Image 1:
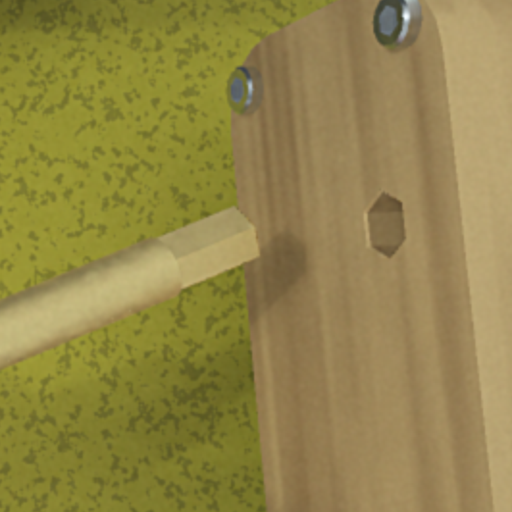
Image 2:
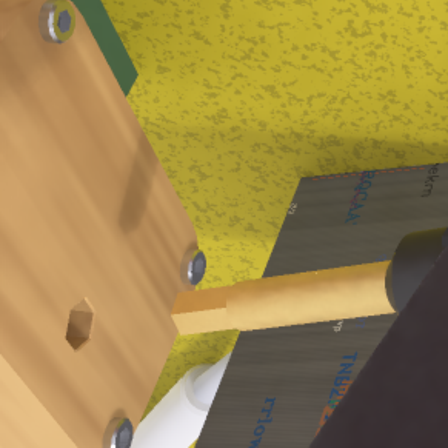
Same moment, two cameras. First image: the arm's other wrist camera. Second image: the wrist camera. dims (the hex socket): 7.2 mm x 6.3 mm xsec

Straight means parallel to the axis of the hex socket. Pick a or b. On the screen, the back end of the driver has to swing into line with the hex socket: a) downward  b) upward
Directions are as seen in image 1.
b

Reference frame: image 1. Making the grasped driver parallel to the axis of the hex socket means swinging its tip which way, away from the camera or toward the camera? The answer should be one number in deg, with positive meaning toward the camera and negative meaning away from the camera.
1.9

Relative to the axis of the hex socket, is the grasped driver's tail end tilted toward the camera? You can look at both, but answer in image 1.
Yes

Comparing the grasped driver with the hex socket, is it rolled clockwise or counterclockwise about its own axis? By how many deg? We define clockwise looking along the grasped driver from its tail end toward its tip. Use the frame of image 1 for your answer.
23.6° clockwise

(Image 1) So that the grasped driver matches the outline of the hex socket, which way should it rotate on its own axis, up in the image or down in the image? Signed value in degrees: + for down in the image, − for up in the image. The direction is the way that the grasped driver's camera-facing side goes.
-23.6

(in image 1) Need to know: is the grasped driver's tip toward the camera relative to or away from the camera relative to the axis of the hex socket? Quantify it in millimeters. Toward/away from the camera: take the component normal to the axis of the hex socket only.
3.4 mm away

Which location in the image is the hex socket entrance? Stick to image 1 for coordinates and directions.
[384, 225]

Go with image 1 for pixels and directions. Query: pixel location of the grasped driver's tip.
[242, 233]

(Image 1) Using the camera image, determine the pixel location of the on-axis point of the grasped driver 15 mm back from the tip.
[121, 284]

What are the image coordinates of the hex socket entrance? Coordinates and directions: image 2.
[81, 324]

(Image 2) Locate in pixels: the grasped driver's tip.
[185, 313]

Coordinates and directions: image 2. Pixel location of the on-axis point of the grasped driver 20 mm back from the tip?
[302, 298]

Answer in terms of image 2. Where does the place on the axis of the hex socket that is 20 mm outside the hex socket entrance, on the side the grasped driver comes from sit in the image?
[215, 337]

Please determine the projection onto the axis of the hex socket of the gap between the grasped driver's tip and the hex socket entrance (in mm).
14.2

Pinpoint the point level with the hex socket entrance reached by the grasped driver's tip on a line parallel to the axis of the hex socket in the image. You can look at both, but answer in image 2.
[91, 304]

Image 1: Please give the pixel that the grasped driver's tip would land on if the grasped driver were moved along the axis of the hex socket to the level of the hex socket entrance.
[365, 229]

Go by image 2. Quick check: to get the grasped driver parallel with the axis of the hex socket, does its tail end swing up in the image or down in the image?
Down

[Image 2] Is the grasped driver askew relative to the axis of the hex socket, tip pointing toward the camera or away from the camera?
Away

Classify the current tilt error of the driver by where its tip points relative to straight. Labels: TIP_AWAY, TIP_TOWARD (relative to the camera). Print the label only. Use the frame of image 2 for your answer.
TIP_AWAY

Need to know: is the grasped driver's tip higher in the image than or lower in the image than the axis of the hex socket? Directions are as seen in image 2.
Higher

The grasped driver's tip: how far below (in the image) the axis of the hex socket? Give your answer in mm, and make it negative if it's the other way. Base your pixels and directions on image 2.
-2.9
